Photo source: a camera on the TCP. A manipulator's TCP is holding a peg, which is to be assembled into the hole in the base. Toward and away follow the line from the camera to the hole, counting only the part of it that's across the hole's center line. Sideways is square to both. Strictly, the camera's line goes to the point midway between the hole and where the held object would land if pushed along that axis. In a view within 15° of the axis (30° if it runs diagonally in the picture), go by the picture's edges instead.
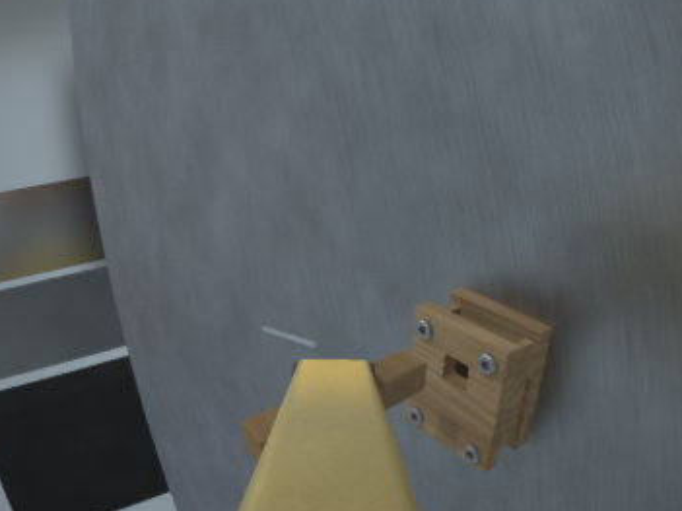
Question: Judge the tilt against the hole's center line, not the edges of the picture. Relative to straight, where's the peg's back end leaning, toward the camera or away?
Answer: It's leaning away from the camera.
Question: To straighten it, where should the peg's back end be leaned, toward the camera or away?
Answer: It should be leaned toward the camera.
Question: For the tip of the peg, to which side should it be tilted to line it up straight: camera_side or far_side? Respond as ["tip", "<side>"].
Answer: ["tip", "far_side"]
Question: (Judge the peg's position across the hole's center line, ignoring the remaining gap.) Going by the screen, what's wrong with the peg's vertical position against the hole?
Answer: It's high
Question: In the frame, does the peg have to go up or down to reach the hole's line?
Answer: It has to go down in the frame.
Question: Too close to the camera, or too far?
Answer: Too close.
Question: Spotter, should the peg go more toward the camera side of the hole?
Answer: No
